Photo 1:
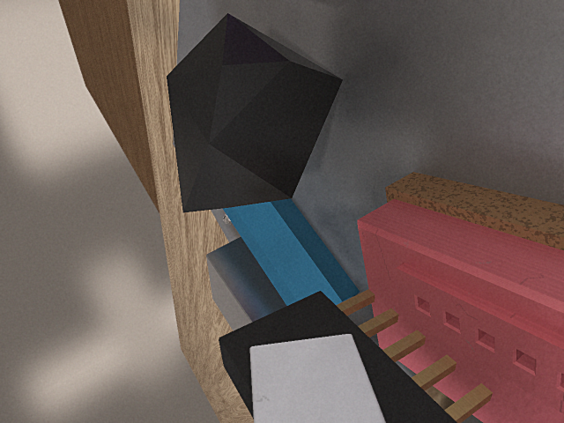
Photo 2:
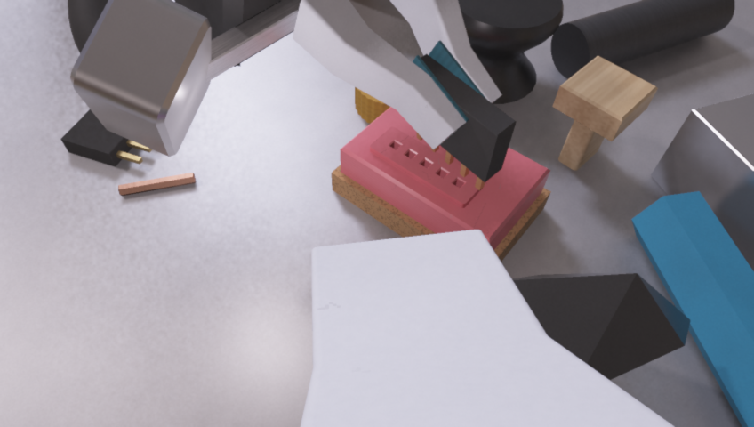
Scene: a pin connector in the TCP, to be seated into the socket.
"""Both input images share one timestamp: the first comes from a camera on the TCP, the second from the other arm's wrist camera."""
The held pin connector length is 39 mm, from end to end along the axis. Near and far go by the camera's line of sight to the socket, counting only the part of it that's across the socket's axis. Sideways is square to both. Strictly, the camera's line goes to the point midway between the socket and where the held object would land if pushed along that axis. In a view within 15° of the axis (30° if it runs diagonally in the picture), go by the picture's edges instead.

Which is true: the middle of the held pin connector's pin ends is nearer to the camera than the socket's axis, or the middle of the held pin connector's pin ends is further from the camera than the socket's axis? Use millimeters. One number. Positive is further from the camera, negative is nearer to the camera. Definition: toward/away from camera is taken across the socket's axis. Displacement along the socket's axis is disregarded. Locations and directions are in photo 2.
-4
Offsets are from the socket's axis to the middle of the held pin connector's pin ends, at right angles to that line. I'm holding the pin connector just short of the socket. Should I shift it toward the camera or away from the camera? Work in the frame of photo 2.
I should shift it away from the camera.
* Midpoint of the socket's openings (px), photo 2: (426, 163)
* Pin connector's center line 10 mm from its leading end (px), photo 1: (386, 357)
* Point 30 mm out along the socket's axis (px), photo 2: (434, 107)
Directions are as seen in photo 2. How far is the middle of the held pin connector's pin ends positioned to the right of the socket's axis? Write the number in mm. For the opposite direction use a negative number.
9
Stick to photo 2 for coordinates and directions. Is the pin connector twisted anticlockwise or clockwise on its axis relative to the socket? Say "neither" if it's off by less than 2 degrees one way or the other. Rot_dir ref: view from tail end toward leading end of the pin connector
Clockwise
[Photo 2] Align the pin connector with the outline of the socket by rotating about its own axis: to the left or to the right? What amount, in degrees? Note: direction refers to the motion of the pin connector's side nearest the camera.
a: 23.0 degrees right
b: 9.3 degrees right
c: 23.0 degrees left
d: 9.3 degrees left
b
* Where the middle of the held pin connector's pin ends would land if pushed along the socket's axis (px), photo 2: (446, 174)
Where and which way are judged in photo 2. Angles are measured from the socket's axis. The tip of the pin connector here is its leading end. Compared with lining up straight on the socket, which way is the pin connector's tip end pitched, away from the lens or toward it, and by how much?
Away from the lens, 7.2°
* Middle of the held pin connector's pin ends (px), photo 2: (449, 161)
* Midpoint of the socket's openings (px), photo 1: (484, 339)
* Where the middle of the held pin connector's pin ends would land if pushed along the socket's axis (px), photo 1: (444, 318)
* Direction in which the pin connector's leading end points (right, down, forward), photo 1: [0.86, -0.30, 0.42]
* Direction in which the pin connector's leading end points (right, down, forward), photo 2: [0.02, 0.50, 0.86]
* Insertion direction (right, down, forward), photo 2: [-0.03, 0.60, 0.80]
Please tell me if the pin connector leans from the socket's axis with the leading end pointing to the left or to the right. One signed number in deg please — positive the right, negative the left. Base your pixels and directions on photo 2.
1.2
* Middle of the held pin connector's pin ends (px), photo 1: (420, 337)
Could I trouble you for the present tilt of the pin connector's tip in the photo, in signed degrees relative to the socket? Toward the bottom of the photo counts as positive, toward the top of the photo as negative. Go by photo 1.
+5.7°
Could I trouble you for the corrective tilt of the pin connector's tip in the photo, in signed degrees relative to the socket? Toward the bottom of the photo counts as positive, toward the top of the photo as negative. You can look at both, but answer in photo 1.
-5.7°
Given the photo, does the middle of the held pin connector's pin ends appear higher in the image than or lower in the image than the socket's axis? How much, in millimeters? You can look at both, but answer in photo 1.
8 mm higher
